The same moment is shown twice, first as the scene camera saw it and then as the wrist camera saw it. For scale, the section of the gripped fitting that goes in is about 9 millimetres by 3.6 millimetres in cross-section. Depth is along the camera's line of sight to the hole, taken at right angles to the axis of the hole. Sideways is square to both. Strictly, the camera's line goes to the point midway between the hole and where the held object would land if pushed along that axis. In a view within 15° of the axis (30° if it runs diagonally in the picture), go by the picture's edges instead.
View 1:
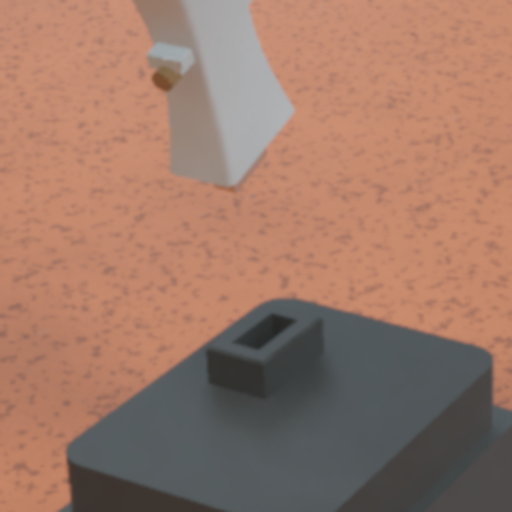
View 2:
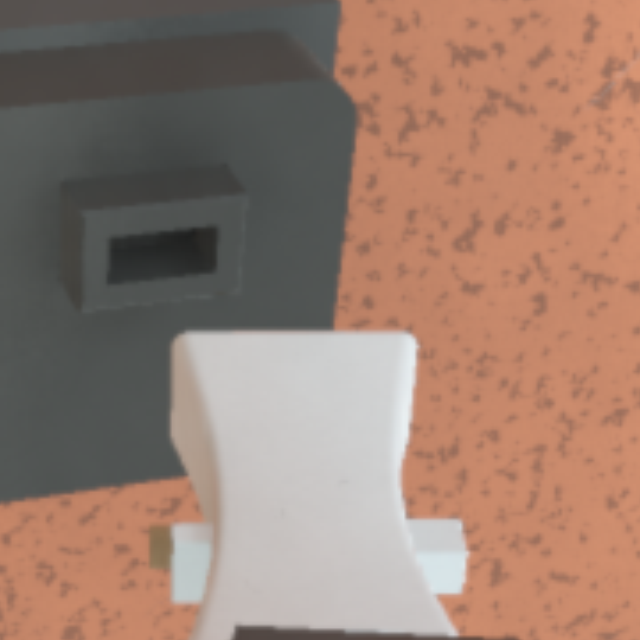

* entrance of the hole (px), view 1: [265, 331]
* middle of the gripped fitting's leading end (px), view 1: [241, 172]
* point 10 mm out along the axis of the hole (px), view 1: [261, 271]
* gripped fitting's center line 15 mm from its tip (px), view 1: [220, 92]
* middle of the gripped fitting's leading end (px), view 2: [287, 348]
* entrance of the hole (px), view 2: [163, 255]
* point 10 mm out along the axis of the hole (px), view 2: [198, 311]
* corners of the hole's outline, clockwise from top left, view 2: [108, 237], [219, 225], [215, 272], [107, 285]
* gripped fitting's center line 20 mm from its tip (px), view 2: [302, 501]
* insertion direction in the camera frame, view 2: [-0.30, -0.61, 0.74]
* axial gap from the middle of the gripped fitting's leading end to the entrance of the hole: 24.1 mm
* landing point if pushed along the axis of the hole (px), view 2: [192, 208]
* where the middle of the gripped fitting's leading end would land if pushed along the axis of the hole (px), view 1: [250, 317]
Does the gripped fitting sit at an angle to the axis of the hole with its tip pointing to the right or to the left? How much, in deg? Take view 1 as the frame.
8.9° right
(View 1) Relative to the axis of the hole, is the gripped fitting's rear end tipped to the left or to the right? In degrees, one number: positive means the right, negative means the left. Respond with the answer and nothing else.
-8.9
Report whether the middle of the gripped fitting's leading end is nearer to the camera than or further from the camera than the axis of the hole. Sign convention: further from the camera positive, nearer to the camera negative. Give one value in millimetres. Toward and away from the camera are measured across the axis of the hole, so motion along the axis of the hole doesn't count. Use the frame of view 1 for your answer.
+4.7
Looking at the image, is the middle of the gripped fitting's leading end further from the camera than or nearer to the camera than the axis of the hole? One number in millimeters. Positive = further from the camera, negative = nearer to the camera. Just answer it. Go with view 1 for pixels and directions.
+4.7
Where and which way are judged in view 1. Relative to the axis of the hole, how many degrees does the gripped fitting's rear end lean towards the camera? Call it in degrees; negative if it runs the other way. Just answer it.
+14.8
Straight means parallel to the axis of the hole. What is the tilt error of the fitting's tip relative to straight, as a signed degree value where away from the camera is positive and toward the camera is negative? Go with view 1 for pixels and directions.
+14.8°
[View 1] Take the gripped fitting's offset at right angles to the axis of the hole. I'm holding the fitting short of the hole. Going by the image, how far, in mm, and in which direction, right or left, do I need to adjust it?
2.0 mm, right
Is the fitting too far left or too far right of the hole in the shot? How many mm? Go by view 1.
Left, 2.0 mm
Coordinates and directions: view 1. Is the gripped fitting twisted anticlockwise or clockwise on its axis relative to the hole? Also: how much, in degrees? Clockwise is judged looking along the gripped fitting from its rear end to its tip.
2.9° anticlockwise
